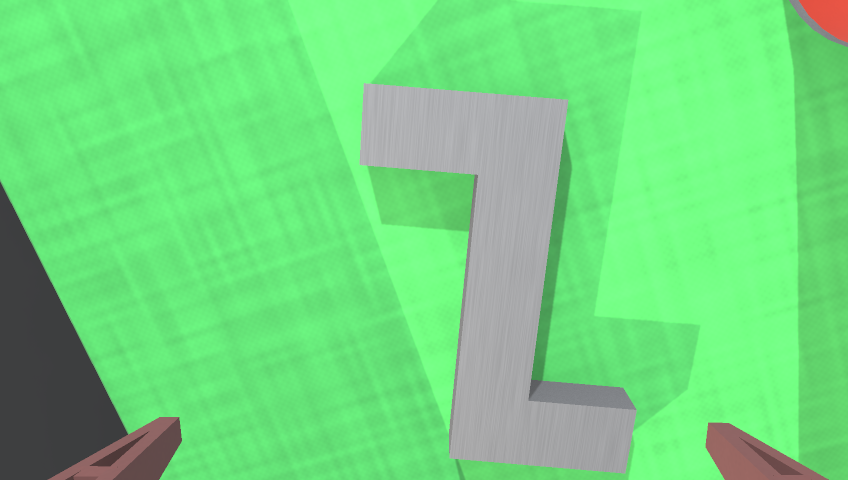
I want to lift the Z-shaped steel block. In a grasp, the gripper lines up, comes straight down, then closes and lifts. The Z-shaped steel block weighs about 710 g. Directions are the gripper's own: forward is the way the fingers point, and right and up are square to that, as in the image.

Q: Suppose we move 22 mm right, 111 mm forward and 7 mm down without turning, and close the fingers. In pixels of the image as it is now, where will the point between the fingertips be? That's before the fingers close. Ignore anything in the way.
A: (501, 281)

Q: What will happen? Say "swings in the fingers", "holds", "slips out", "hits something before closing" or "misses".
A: holds
